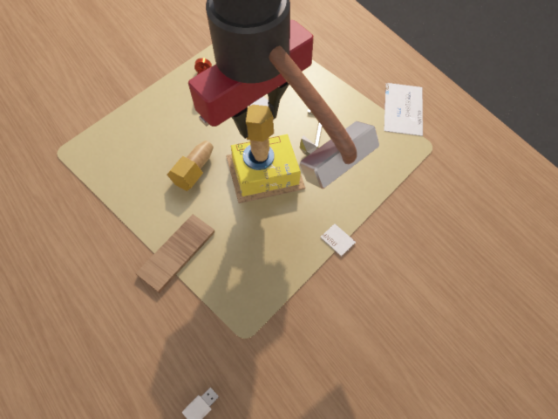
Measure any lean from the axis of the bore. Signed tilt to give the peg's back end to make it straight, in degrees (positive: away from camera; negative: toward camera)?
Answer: -12.5°
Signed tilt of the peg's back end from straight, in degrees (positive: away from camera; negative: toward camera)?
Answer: +12.5°
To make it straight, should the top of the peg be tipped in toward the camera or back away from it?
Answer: It should be tipped 12.5 degrees in toward the camera.
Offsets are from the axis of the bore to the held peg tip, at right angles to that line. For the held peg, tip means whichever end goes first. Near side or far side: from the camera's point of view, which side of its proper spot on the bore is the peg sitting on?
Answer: Near side
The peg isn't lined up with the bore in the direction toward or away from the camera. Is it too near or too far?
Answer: Too near
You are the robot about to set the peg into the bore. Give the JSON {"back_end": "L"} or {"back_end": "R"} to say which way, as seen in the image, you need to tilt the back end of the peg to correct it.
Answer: {"back_end": "R"}
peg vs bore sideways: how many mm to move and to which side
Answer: 2.9 mm, left
